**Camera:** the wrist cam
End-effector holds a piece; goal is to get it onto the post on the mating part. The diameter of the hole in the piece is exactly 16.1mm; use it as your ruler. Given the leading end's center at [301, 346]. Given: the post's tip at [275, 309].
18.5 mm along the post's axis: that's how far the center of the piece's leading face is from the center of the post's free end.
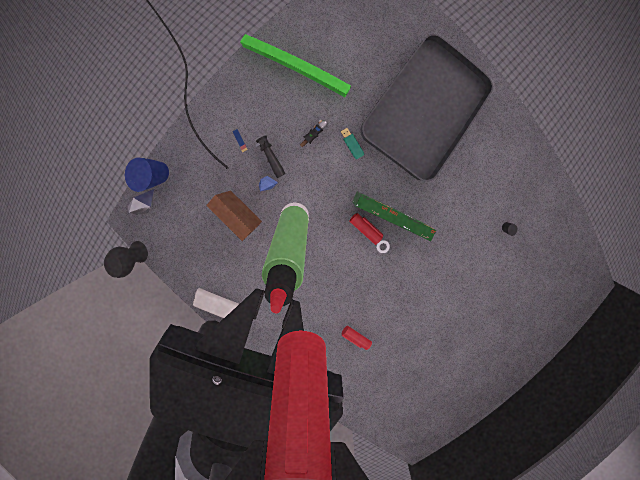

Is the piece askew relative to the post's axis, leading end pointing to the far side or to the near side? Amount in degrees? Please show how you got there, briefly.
If it were straight, the piece would be seen about 45° from end-on
It's seen about 48° from end-on
Its back end leans 48 - 45 = 3° to the far side, so its leading end points to the near side
Answer: Near side, 3°

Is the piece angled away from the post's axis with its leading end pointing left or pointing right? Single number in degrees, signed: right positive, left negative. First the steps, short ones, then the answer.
Leading end at [301, 346]
50 mm back along its center line: [298, 465]
If it were straight, that would be at [293, 462]
The difference has a component of 6.0 px right
At about 3.46 px/mm, that's 6.0 / 3.46 = 1.7 mm
Its back end leans asin(1.7 / 50) = 2° that way, so its leading end points left
Answer: -2

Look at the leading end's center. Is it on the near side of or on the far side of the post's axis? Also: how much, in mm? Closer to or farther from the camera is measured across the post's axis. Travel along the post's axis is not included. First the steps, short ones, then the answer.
Leading end at [301, 346], post at [275, 309]
Gap along the axis ≈ 18.5 mm
Pushed straight on, it lands at [303, 317]
Its miss has a component of 4.7 px to the far side
Scale that way ≈ 1.75 px/mm
Offset = 4.7 / 1.75 = 2.7 mm
Answer: Far side, 2.7 mm

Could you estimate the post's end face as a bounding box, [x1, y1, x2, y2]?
[270, 305, 280, 313]

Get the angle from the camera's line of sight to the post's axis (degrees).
38°

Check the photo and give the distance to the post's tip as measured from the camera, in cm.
13.7 cm
